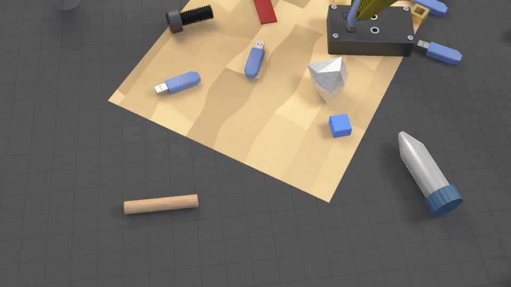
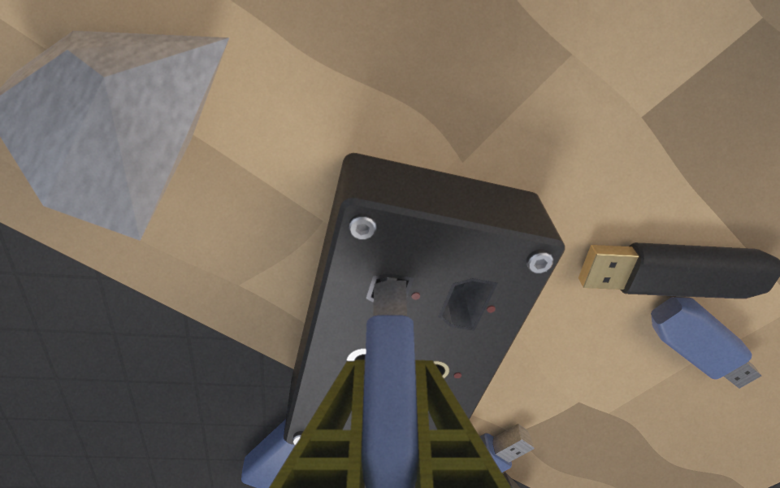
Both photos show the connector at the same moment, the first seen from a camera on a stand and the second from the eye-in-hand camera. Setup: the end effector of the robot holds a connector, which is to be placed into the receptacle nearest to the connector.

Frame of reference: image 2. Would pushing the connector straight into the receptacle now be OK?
No. Tilt the connector's back end 3° right and 10° to the near side, pivoting on its tip. Twist it 15° clockwise, as seen from its back end. Shift the connector 0.06 cm to the far side. Then slide it straight in.
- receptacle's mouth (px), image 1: [351, 29]
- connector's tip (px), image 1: [350, 28]
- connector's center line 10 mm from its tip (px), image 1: [353, 22]
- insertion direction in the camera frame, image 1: [0.00, 0.53, 0.85]
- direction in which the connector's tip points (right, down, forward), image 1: [-0.18, 0.52, 0.84]
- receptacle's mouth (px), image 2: [389, 290]
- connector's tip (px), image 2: [390, 291]
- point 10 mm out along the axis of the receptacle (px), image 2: [390, 320]
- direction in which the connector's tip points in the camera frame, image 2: [0.00, -0.71, 0.70]
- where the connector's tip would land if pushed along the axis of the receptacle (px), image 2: [389, 288]
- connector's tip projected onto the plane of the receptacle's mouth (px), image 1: [350, 29]

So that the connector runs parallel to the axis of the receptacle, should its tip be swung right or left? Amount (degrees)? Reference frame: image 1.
right, 10°

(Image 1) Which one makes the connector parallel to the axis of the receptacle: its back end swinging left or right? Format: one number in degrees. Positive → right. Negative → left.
-10
